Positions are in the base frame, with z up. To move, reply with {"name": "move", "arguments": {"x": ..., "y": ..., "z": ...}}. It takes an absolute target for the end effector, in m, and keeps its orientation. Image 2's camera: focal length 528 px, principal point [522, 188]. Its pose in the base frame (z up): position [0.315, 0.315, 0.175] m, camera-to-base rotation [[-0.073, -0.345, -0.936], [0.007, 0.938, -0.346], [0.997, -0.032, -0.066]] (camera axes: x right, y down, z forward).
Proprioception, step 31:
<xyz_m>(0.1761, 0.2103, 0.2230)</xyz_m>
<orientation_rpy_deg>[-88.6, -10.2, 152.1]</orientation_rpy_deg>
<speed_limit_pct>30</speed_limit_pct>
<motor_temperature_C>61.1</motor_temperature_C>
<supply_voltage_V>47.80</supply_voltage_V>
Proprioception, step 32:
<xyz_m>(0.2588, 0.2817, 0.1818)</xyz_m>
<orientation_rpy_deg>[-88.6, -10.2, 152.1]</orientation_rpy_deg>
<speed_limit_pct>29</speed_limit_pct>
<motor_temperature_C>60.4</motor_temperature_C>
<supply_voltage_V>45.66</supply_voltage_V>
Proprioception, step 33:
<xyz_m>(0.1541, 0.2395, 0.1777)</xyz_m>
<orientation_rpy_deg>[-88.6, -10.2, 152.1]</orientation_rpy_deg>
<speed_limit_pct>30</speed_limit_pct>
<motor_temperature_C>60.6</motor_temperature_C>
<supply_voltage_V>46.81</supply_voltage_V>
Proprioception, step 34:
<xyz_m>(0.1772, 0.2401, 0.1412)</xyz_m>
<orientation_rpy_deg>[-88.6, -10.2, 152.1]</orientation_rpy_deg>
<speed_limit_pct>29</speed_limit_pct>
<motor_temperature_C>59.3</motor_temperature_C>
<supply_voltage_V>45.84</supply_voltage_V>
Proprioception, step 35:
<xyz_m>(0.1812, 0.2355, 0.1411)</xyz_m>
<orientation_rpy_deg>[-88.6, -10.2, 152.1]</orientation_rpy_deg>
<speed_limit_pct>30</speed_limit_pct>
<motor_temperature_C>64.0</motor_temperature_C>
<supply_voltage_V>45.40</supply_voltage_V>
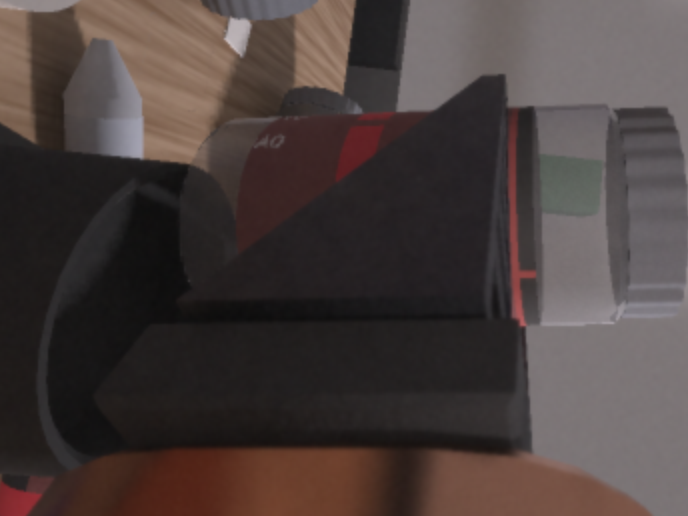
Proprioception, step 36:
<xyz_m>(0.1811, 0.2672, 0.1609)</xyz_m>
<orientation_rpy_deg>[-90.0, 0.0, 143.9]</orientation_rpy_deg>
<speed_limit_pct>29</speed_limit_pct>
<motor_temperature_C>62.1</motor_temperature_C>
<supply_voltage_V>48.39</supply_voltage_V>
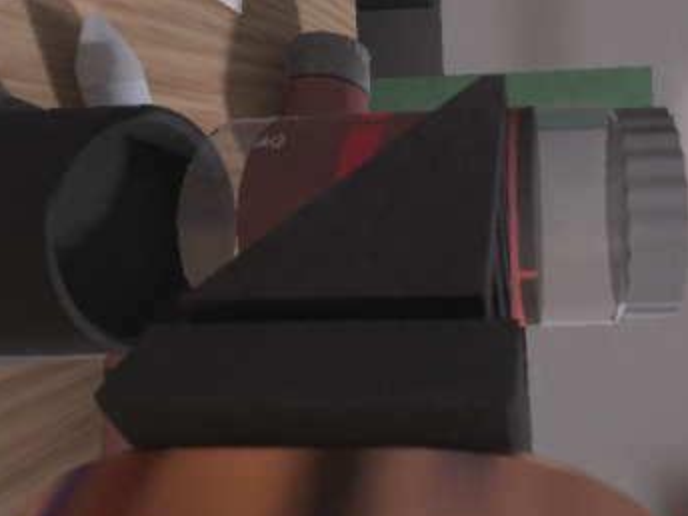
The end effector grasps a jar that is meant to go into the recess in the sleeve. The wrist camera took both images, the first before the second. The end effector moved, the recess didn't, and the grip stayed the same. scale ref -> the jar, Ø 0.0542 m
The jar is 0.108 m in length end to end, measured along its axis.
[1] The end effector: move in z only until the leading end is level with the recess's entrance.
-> {"name": "move", "arguments": {"x": 0.1811, "y": 0.2672, "z": 0.1373}}

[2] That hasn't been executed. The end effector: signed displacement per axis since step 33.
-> (0.0270, 0.0277, -0.0168)
